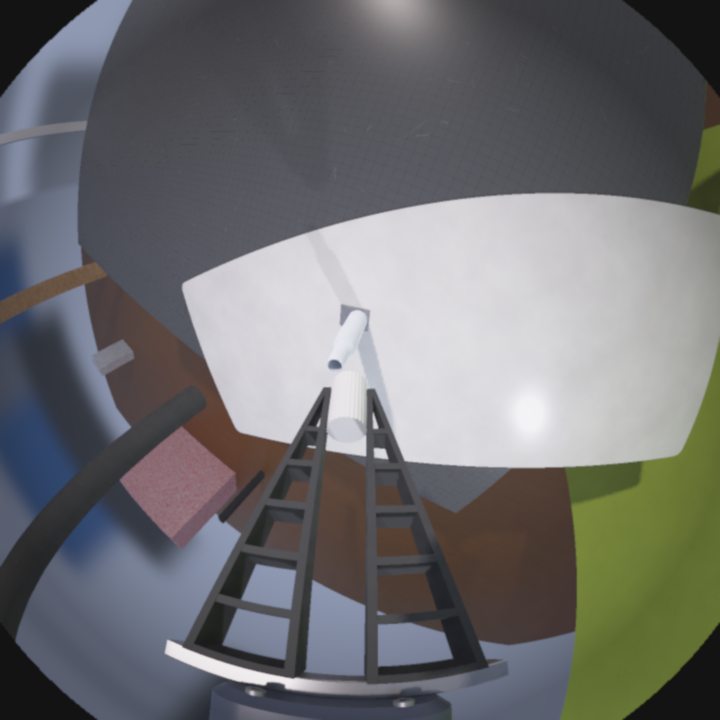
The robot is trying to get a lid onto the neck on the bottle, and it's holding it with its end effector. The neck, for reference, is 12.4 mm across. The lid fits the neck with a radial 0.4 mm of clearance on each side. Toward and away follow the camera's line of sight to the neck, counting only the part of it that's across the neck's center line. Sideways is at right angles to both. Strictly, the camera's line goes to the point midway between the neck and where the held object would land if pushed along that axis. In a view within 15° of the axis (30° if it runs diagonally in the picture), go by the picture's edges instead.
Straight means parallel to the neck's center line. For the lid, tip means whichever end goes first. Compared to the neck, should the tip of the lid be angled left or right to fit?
Right.

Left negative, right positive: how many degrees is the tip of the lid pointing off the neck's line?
-10°

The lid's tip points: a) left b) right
a

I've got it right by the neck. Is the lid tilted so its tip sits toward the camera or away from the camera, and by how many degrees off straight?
Tip toward the camera, 2°

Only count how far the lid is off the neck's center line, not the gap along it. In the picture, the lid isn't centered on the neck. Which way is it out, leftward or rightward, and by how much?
Rightward, 12.2 mm

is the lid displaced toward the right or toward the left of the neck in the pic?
toward the right

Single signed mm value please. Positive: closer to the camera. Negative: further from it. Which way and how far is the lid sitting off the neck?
18.4
